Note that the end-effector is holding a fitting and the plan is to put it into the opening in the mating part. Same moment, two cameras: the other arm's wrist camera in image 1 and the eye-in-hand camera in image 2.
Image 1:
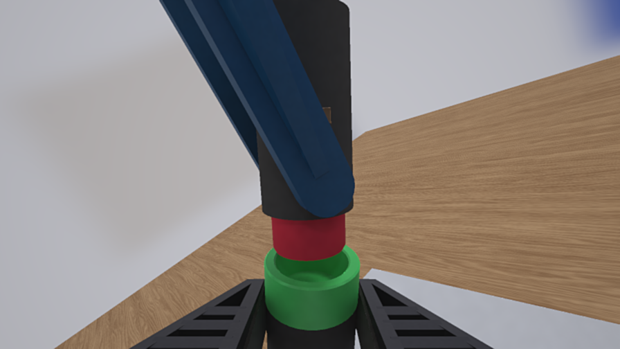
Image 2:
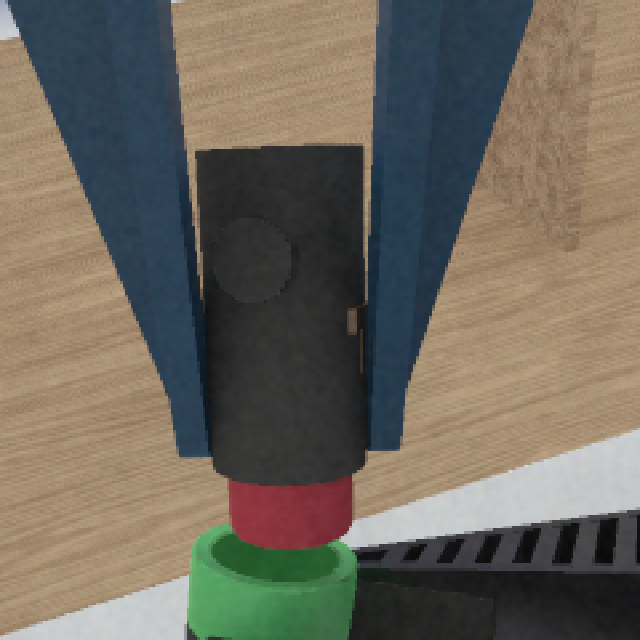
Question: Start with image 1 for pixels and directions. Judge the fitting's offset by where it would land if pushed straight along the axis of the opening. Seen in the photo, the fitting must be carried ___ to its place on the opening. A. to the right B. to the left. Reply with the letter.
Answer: A

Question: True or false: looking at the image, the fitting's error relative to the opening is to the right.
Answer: False

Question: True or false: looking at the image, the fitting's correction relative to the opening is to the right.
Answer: True

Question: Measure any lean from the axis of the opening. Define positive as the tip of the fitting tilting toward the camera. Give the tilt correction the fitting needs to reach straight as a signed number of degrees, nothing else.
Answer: -7

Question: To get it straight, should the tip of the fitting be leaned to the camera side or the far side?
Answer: Lean it 7° to the far side.

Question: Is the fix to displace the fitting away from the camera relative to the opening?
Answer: Yes

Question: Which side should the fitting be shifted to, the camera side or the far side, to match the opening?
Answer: The far side, 2 mm.

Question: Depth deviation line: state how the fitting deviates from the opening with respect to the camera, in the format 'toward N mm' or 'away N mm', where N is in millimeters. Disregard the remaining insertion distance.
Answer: toward 2 mm

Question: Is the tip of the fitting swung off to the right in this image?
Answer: Yes.

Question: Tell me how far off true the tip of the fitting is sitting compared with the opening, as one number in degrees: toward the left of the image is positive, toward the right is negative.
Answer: -3°
